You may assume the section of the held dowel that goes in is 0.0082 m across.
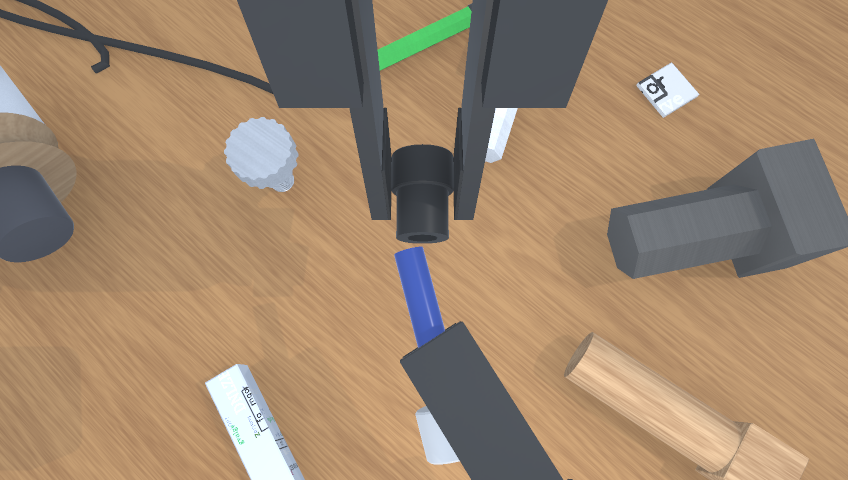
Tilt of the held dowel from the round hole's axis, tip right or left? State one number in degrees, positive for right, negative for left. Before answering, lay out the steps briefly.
Tip at x=408, y=251
20 mm back along its center line: x=427, y=322
If it were straight, that would be at x=408, y=325
The difference has a component of 19.3 px right
At about 3.77 px/mm, that's 19.3 / 3.77 = 5.1 mm
Its tail end leans asin(5.1 / 20) = 15° that way, so its tip points left
Answer: -15

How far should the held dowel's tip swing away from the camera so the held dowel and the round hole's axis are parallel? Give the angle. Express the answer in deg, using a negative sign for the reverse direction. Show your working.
If it were straight, the held dowel would be seen about 79° from end-on
It's seen about 81° from end-on
Its tail end leans 81 - 79 = 2° away from the camera, so its tip points towards the camera
Answer: 2

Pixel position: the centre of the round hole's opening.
x=422, y=238

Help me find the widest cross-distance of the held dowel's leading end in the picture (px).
30 px

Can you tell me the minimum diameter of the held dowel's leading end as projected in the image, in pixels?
5 px

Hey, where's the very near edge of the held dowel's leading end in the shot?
x=408, y=248

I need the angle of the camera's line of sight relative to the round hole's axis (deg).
77 degrees

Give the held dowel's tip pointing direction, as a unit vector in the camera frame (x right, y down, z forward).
[-0.26, -0.95, 0.17]

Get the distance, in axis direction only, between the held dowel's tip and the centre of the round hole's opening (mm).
3.6 mm

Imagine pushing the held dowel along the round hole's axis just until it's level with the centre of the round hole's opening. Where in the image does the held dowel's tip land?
x=408, y=238

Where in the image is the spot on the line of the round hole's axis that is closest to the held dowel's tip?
x=422, y=251
